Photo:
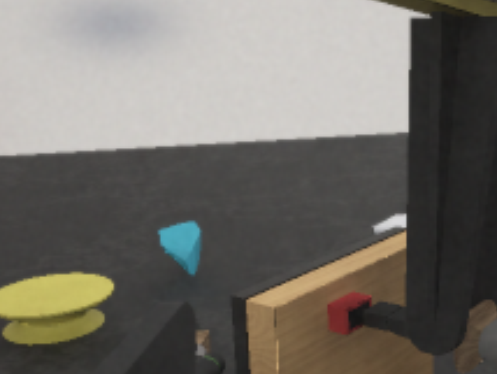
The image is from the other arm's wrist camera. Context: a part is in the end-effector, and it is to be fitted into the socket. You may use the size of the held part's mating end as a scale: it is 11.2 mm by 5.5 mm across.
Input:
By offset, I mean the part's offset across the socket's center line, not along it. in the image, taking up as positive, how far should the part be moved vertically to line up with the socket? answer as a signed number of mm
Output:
-1.8 mm

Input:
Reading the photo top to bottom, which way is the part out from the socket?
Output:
Toward the top

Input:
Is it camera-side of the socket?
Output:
No.

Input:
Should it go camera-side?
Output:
Yes.

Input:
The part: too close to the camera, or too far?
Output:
Too far

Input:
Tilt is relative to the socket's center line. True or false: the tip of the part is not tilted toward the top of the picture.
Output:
True

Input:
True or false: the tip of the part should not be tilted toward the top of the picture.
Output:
False

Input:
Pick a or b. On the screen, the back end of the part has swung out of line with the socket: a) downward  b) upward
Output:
b
